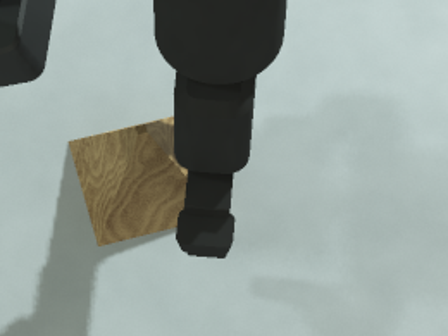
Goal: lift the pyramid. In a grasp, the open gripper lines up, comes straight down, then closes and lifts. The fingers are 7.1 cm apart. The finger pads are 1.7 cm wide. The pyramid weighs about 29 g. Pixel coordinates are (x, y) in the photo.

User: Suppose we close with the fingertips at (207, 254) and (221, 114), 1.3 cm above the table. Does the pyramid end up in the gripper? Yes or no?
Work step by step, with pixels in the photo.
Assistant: Way in: clear.
The fingers overlap it by 0.1 cm from their tips.
They meet a corner or a slope.
That's too steep for friction to hold.
Answer: No
